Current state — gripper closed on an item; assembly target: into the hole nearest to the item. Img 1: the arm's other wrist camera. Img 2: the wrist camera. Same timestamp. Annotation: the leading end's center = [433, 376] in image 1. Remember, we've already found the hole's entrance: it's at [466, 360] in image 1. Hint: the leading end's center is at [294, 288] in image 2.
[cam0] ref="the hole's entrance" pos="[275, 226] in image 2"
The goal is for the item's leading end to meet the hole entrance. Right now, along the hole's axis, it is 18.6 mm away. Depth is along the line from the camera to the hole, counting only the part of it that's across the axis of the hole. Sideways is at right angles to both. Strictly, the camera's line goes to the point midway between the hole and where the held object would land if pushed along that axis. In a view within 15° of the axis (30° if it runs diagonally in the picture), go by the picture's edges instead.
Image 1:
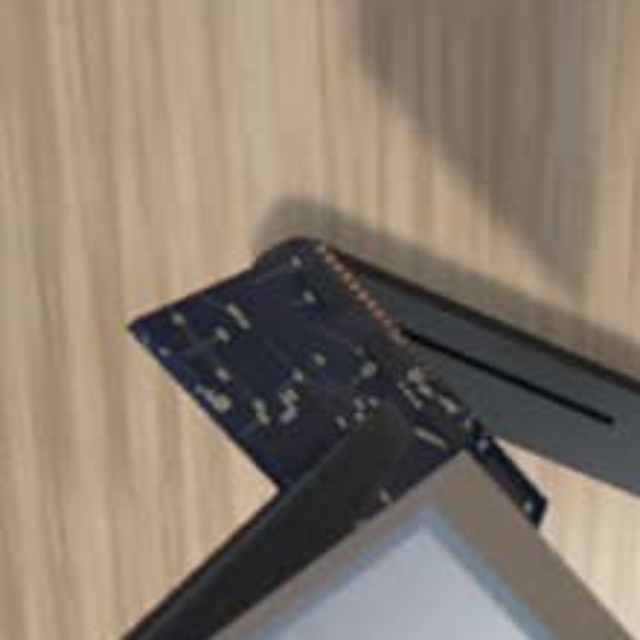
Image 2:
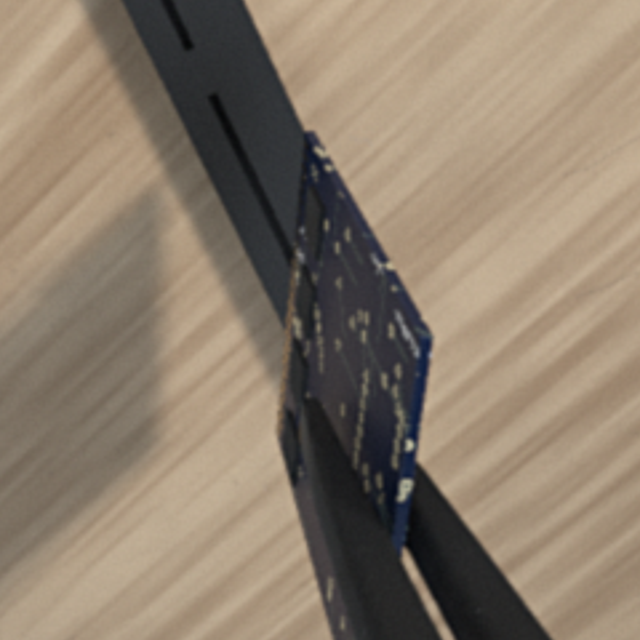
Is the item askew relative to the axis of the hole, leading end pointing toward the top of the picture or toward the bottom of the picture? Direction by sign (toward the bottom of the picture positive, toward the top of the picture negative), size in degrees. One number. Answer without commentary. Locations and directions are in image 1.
4
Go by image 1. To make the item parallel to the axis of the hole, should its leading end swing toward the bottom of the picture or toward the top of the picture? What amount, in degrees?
Up, 4°
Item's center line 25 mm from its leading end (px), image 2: [325, 372]
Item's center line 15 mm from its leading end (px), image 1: [412, 401]
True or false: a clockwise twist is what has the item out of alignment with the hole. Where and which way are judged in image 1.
True
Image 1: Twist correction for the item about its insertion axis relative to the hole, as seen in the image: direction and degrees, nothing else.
counterclockwise 27°
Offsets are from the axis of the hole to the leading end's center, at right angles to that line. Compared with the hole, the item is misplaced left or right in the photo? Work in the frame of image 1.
Left
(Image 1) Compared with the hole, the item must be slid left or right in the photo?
Right
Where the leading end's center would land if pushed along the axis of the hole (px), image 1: [460, 342]
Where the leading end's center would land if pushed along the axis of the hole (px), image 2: [267, 242]
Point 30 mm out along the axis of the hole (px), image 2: [323, 304]
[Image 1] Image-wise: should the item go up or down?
Down
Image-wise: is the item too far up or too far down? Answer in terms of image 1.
Too far up
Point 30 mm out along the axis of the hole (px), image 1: [422, 420]
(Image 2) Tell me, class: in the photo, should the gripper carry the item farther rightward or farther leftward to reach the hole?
It should carry it farther rightward.
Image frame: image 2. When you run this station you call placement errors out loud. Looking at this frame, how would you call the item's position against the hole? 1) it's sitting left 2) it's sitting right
1
